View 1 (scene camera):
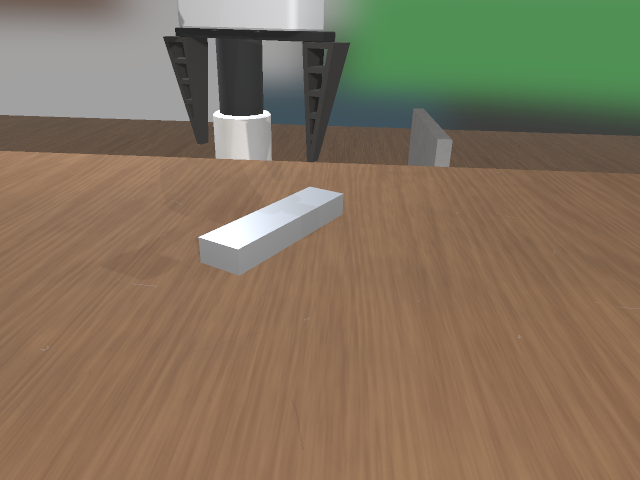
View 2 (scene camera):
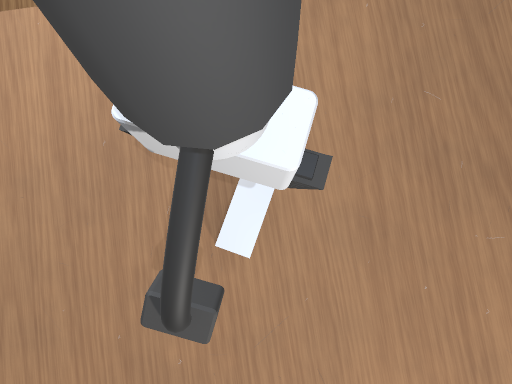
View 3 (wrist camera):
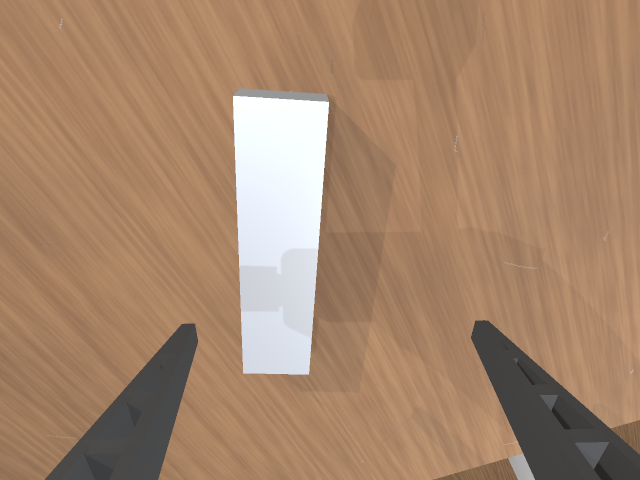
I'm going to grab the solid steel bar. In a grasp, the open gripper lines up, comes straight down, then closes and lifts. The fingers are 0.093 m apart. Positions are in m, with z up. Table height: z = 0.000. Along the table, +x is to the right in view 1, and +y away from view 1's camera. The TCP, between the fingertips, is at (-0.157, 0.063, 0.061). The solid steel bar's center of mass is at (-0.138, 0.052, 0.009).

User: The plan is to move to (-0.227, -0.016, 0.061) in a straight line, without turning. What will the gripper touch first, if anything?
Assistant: Nothing
